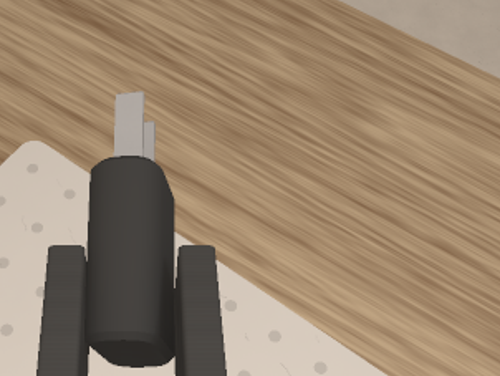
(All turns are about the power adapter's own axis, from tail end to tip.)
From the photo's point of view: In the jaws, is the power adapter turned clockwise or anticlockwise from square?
Anticlockwise
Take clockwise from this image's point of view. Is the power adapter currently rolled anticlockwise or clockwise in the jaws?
Anticlockwise
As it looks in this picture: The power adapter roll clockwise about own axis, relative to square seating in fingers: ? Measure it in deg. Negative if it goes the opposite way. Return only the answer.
-12.8
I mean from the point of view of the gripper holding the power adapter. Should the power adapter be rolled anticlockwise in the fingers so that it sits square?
No
